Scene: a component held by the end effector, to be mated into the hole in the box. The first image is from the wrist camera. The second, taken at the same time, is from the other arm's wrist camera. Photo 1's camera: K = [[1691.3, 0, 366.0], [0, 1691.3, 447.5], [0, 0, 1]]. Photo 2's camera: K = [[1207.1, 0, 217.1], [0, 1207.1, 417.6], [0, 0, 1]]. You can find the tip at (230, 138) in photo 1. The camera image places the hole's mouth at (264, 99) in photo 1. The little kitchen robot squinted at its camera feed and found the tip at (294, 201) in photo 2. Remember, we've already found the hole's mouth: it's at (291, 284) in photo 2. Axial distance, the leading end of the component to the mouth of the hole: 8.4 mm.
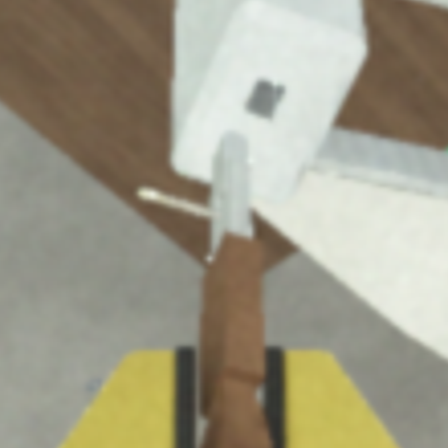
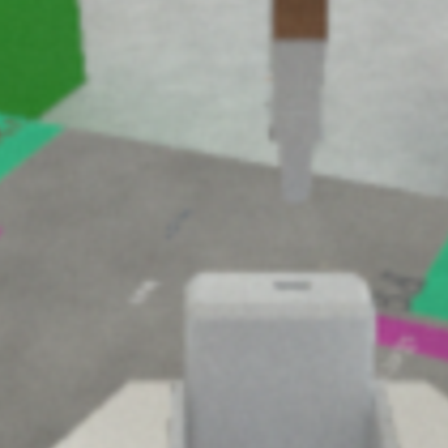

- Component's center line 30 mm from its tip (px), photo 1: (231, 366)
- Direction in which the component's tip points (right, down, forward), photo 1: [-0.06, -0.71, 0.70]
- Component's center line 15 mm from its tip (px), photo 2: (298, 61)
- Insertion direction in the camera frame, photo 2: [0.00, 0.91, 0.41]
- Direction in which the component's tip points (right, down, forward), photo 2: [0.00, 0.91, 0.41]
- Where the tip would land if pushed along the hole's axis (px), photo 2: (292, 274)
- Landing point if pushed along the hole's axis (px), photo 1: (229, 85)

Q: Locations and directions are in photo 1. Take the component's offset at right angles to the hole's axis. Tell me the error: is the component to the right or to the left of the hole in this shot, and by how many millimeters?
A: To the left, 3.2 millimeters

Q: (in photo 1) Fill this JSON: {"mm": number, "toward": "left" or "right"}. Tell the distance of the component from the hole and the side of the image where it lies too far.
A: {"mm": 3.2, "toward": "left"}

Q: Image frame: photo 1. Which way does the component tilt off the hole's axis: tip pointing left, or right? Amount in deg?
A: 0 degrees

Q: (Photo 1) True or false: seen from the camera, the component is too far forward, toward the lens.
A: True

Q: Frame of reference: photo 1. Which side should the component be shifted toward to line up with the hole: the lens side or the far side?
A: the far side

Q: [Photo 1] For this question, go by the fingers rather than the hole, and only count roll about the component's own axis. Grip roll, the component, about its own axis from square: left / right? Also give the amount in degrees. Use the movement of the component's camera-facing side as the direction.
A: Unclear from this view: somewhere between 7 degrees right and 37 degrees right. I'd look again from closer, or from another side.

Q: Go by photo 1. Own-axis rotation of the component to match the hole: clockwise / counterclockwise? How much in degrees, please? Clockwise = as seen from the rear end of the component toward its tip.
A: Unclear from this view: probably between 4 degrees clockwise and 26 degrees counterclockwise. I'd look again from closer, or from another side.
